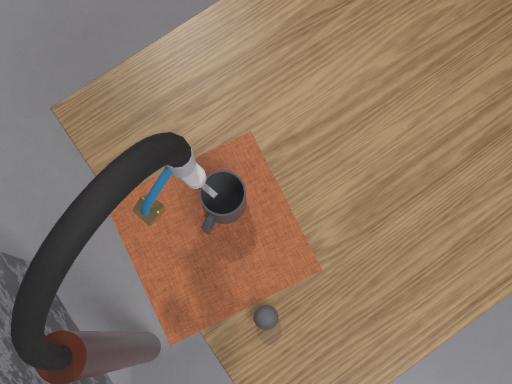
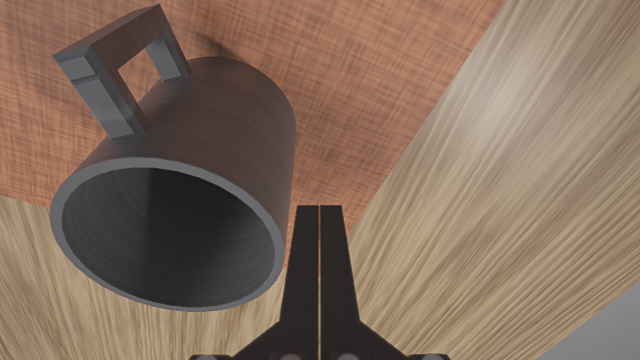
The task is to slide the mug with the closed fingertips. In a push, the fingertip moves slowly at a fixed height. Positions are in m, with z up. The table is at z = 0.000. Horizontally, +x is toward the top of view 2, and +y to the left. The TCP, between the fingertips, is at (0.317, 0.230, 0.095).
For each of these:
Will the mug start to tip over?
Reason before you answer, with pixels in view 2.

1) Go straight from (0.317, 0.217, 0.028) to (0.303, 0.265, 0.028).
Center of mass: (202, 157)
Path: (348, 112) to (245, 138)
The push is 0.028 m up, and the edge of the base is 0.039 m past the center of mass.
Tipping takes table friction over about 1.4, and most tables have less.
Answer: No
